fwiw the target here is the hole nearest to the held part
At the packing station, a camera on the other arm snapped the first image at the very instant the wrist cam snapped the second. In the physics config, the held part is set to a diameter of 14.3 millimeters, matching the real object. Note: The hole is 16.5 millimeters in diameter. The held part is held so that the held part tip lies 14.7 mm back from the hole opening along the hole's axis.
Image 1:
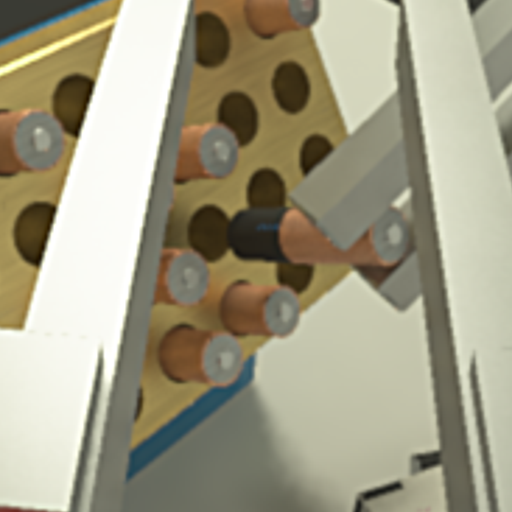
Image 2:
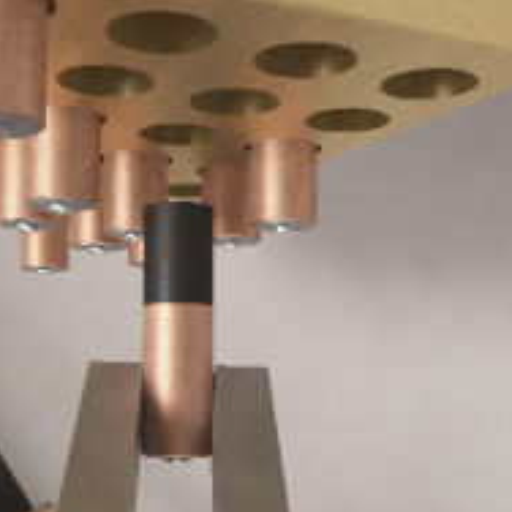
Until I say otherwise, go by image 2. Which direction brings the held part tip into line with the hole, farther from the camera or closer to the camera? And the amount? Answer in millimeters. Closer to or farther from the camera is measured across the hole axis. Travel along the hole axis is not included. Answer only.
Closer, 0.3 mm

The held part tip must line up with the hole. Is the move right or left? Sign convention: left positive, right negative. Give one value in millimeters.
0.0
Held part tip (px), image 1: (245, 234)
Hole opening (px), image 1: (210, 233)
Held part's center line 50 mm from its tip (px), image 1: (391, 235)
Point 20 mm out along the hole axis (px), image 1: (260, 234)
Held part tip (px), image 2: (178, 207)
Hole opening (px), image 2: (179, 134)
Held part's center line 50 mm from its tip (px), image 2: (177, 456)
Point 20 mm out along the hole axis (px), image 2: (178, 232)
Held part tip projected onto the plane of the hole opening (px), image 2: (179, 135)
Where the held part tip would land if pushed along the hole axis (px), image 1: (210, 234)
